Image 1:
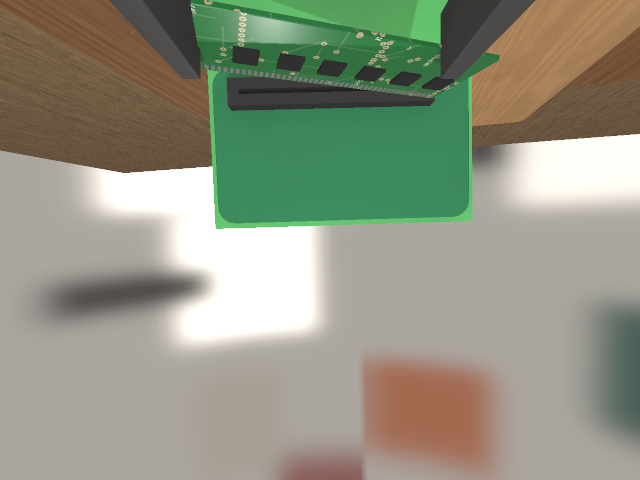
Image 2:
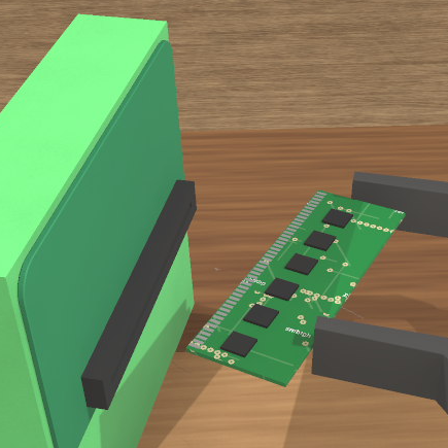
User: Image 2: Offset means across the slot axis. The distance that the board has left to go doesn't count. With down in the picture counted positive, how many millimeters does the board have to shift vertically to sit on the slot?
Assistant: 11.5 mm

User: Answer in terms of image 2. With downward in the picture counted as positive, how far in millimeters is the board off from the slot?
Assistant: -11.5 mm

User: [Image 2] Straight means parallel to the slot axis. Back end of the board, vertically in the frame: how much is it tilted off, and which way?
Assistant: 9.3°, down

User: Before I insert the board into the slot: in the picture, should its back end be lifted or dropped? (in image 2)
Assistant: Lifted

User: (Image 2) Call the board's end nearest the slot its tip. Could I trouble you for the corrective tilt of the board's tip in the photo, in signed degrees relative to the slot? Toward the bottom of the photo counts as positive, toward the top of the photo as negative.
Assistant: +9.3°

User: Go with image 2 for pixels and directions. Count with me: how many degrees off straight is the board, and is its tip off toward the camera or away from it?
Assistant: 13.2 degrees, away from the camera.

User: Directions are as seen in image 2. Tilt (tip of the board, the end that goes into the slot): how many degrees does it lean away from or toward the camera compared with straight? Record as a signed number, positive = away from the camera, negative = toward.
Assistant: 13.2°

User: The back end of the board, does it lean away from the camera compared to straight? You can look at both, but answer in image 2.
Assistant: No

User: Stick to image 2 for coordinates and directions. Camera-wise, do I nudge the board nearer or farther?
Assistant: farther

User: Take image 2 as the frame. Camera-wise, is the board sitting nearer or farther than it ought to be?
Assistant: nearer

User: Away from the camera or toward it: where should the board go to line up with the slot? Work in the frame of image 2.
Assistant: Away from it
